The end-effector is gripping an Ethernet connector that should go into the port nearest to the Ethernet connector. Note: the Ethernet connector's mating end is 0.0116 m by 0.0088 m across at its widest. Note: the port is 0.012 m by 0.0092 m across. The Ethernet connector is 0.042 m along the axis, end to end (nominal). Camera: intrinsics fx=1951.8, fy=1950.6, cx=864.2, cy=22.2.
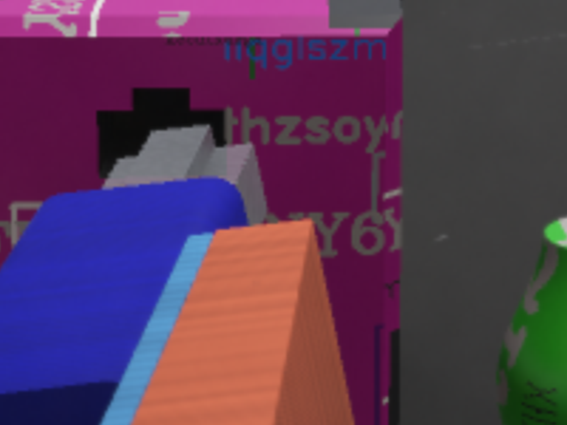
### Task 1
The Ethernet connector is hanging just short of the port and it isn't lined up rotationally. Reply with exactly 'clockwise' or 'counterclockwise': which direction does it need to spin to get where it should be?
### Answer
clockwise
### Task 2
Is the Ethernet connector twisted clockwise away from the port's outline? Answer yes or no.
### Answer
No
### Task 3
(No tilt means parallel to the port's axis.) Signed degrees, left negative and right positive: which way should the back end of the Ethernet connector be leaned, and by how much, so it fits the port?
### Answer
+7°
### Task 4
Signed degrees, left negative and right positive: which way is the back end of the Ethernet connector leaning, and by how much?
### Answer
-7°
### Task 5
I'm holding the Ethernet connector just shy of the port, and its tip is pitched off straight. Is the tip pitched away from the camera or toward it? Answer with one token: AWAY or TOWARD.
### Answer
TOWARD
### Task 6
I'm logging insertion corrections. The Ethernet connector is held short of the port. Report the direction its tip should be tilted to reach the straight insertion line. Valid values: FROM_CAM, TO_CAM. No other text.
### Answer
FROM_CAM
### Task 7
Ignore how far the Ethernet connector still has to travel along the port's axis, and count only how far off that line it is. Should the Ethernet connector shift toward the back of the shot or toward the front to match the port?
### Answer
Toward the back
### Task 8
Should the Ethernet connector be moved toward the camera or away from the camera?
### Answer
away from the camera
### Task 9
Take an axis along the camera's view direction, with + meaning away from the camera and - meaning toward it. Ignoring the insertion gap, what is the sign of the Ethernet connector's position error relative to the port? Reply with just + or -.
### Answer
-
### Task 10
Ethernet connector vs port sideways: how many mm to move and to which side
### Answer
3.5 mm, left
